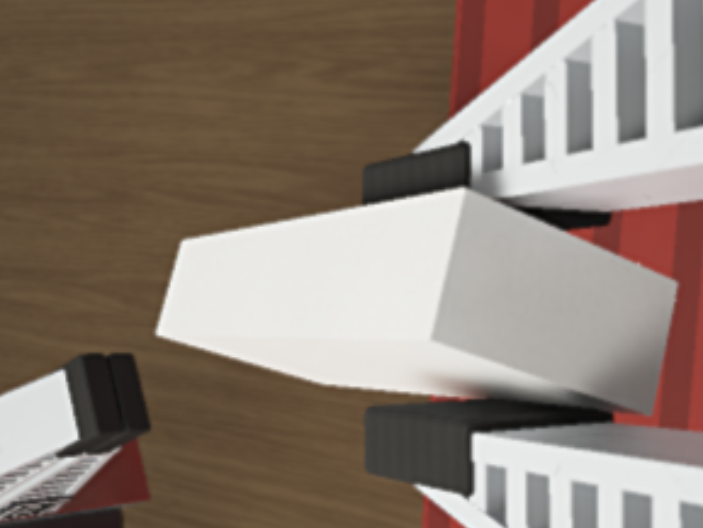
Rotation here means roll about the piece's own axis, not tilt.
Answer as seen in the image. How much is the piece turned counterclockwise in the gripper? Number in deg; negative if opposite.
-17

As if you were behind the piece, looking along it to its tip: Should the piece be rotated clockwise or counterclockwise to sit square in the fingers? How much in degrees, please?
Counterclockwise, 17 degrees

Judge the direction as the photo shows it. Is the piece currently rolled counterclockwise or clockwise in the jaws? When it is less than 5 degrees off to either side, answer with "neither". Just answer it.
Clockwise
